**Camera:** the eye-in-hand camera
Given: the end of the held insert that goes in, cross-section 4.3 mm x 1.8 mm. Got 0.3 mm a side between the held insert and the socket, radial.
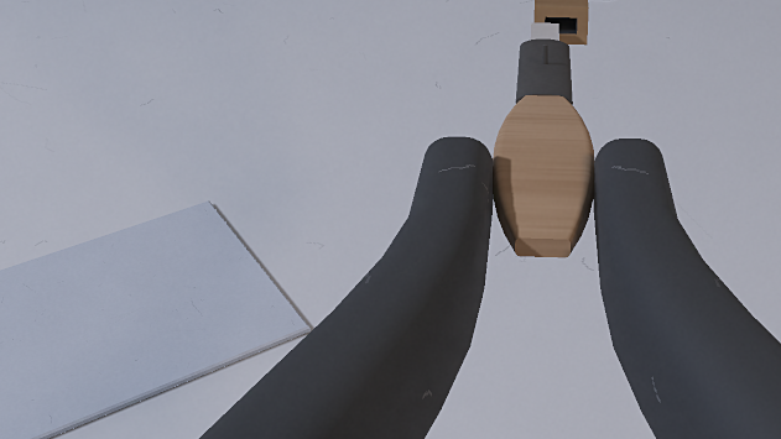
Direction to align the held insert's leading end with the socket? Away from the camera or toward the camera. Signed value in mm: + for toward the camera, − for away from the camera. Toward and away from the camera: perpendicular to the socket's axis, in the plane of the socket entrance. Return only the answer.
-0.1
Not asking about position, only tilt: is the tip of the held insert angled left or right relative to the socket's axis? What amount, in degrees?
0.0°
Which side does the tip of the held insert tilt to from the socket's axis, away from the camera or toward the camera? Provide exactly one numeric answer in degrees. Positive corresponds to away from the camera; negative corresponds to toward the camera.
-0.2
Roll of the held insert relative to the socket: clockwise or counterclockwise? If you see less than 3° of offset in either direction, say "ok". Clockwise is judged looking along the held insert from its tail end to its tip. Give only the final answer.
ok
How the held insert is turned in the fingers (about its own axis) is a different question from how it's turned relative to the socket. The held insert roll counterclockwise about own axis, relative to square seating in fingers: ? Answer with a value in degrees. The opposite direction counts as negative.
-1.1
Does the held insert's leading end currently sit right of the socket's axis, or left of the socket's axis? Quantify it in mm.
left, 2.5 mm
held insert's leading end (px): (544, 28)
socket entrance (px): (561, 25)
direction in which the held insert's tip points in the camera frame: [0.01, -0.41, 0.91]
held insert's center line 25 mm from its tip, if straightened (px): (544, 80)
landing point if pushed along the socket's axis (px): (544, 25)
